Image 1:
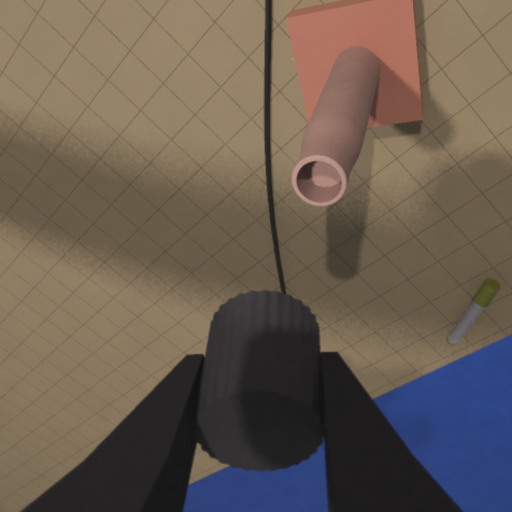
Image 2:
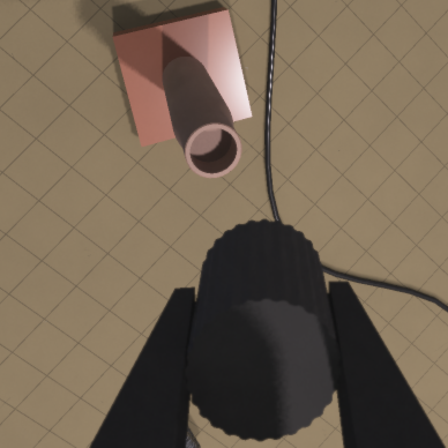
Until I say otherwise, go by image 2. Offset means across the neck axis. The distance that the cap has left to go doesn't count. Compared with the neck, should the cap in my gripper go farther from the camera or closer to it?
It should go closer to the camera.

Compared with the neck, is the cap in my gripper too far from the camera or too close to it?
It's too far from the camera.

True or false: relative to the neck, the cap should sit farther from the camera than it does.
False

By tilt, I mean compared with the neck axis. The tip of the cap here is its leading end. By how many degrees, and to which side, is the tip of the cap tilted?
11° to the right

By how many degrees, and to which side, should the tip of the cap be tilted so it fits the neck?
11° to the left

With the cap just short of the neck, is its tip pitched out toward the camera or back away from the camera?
Back away from the camera
